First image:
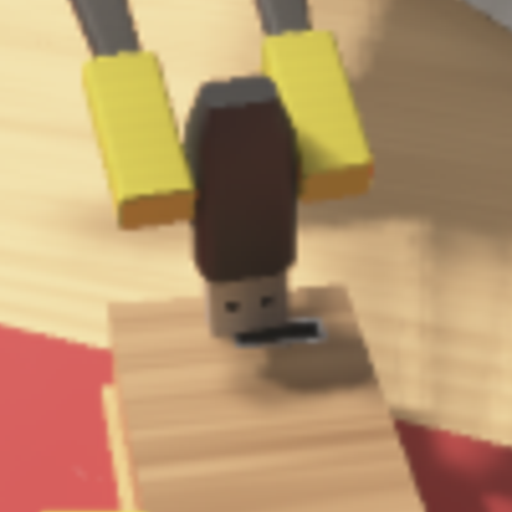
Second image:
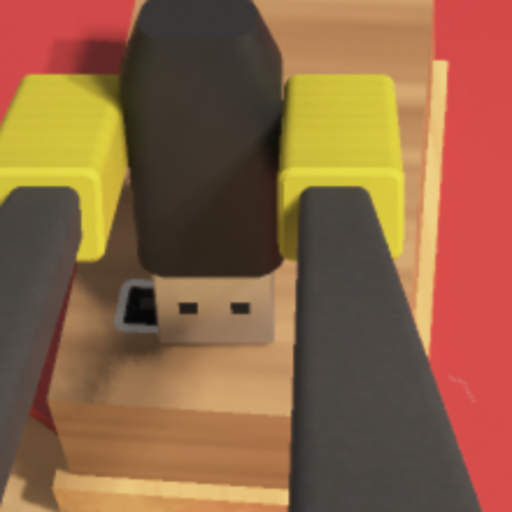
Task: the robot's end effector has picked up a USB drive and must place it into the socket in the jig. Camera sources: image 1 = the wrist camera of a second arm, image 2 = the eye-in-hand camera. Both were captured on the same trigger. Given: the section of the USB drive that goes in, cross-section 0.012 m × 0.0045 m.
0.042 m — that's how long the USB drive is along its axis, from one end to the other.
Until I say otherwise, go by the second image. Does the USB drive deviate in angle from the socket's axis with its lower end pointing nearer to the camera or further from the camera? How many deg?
8 degrees nearer
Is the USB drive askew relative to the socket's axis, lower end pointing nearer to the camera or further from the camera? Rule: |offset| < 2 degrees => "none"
Nearer
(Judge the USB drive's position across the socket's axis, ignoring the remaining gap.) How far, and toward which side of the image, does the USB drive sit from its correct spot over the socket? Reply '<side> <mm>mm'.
right 3.2mm
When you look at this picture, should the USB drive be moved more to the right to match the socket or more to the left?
left
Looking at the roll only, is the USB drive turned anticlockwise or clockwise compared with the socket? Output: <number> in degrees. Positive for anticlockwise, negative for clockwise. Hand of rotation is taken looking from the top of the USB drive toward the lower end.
+6
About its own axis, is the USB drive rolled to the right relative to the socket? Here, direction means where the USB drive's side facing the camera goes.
Yes
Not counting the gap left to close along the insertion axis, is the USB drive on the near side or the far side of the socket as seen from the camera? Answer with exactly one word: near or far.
near
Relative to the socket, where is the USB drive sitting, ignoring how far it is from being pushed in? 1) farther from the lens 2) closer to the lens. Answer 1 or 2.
2
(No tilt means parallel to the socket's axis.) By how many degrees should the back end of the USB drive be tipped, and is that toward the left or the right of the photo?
4°, toward the left.
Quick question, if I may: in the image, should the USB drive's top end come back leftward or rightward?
It should come back 4° leftward.
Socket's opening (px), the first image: (278, 333)
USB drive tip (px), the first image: (247, 322)
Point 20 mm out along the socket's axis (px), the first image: (275, 216)
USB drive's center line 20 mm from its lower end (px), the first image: (243, 218)
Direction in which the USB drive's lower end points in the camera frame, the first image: [-0.11, 0.66, 0.74]
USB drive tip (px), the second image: (217, 327)
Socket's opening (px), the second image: (182, 308)
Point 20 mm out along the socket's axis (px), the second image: (161, 197)
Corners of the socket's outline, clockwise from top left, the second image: (129, 286), (242, 293), (237, 331), (122, 324)
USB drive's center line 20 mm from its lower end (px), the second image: (209, 192)
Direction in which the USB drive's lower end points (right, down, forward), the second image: [0.00, 0.75, 0.66]
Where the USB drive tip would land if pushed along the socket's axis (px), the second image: (218, 331)
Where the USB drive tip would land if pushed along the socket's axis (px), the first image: (248, 326)
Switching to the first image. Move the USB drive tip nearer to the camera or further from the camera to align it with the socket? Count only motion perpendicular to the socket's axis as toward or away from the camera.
Nearer
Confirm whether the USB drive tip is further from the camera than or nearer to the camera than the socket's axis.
Further
